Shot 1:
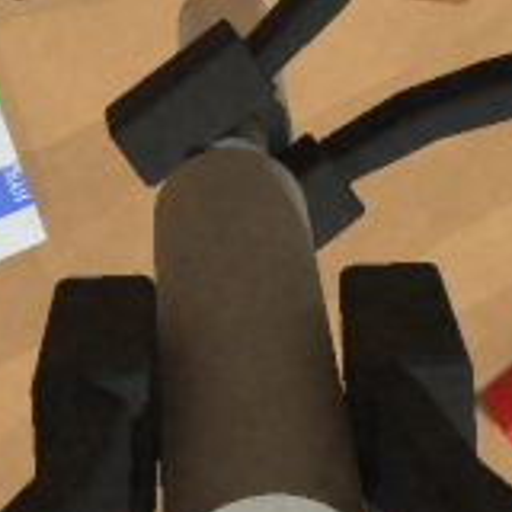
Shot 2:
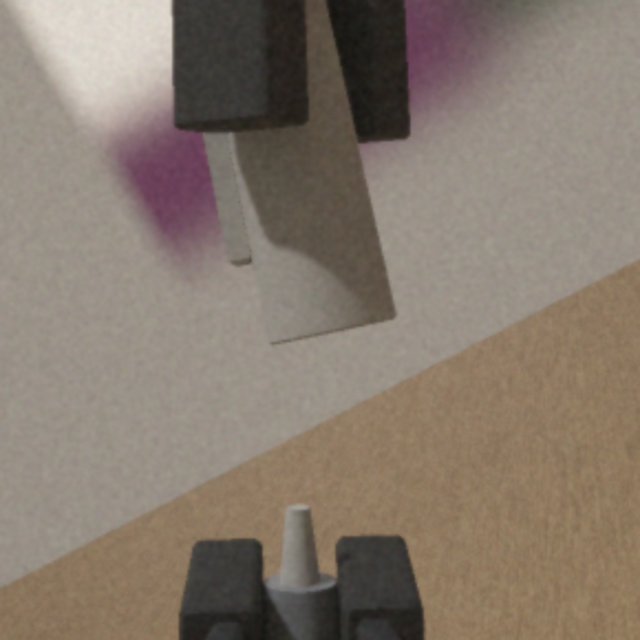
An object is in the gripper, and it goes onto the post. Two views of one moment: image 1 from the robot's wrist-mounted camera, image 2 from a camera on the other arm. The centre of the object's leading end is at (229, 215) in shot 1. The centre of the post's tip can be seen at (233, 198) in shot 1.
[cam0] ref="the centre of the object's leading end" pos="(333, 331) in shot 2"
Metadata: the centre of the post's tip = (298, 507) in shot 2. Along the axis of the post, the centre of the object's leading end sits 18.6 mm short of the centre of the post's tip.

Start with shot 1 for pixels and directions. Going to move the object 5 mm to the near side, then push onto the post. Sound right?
Not yet. That move goes the wrong way. Swing the object's back end 3 degrees left and 11 degrees to the near side, pivoting on its leading end. Move the object 5 mm to the far side. Then slide it straight on.
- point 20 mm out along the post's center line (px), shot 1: (235, 274)
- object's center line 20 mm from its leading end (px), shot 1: (245, 350)
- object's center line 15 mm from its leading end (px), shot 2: (303, 195)
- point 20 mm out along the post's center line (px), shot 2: (292, 318)
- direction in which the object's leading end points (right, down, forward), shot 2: [0.21, 0.96, -0.19]
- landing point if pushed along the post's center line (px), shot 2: (338, 511)
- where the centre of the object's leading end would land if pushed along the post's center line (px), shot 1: (228, 151)
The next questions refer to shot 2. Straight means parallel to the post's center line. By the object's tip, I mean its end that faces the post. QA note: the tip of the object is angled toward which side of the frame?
Right
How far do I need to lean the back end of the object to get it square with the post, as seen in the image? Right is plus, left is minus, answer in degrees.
10°
